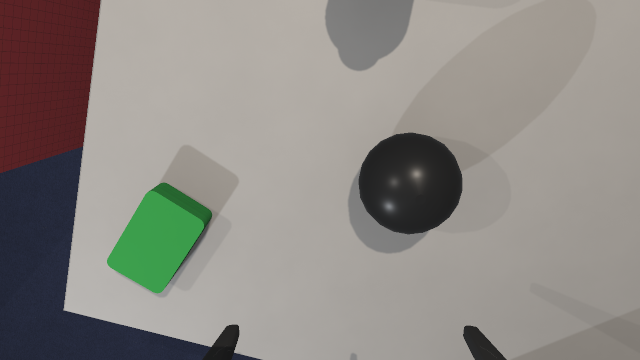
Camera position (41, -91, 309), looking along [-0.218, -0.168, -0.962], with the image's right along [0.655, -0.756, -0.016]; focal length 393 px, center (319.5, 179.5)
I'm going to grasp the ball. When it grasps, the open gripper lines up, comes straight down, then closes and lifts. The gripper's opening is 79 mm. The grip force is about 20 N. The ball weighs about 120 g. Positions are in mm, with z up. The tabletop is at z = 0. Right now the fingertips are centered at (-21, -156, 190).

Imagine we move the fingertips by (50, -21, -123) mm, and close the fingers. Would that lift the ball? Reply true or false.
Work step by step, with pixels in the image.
Open fingertips: (354, 175) and (479, 175)
Their height above the table: 67 mm
Way in: clear.
The fingers overlap it by 4 mm from their tips.
They meet a corner or a slope.
That's too steep for friction to hold.
Answer: false
